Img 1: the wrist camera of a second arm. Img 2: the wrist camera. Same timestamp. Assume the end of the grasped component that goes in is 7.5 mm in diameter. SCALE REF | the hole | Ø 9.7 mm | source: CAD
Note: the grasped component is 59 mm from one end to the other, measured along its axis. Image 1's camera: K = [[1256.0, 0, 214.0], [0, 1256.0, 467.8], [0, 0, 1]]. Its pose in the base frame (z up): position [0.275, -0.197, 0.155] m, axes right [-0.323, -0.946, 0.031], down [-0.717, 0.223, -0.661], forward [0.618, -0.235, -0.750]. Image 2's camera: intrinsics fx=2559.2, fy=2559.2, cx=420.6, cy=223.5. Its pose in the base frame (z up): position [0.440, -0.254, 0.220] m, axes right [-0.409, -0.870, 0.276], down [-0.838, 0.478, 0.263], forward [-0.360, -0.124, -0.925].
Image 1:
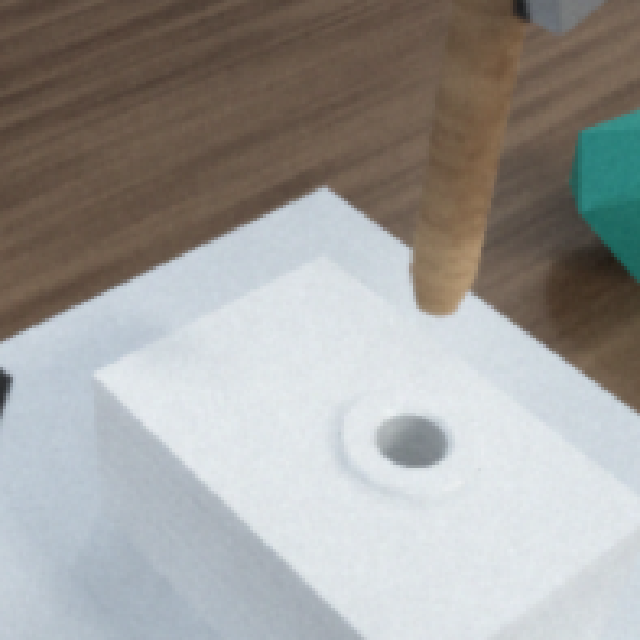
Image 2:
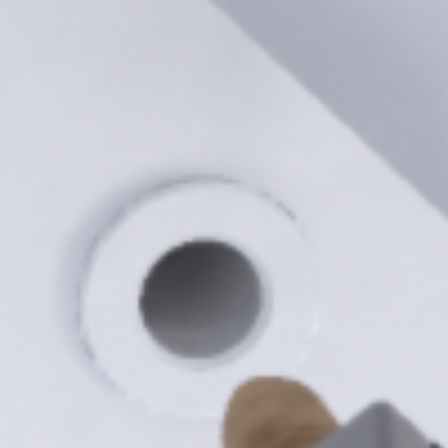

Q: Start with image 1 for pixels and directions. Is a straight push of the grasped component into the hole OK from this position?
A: Yes. It's lined up and straight, so guide it straight in.
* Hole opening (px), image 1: [411, 436]
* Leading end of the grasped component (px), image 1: [436, 302]
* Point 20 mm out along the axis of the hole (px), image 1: [436, 322]
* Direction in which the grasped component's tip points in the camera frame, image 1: [-0.01, 0.68, 0.73]
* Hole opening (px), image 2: [203, 302]
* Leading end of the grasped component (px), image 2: [262, 411]
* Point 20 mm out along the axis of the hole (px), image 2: [259, 386]
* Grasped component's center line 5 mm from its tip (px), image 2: [277, 434]
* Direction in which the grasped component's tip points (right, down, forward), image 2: [-0.25, -0.24, 0.94]
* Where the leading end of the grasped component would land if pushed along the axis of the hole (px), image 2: [195, 309]
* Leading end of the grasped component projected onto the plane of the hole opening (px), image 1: [407, 439]
